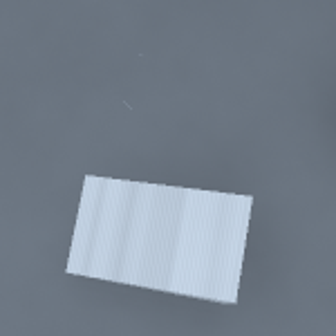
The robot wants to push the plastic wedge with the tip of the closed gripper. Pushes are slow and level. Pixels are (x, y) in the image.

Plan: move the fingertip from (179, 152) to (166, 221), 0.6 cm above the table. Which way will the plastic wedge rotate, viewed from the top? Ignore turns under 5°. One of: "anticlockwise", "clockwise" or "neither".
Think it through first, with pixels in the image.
In the image, it goes mostly down.
The center of mass is at (177, 241).
The push's line passes left of the center of mass.
Pushing down, left of the center of mass, turns it counterclockwise.
Answer: anticlockwise
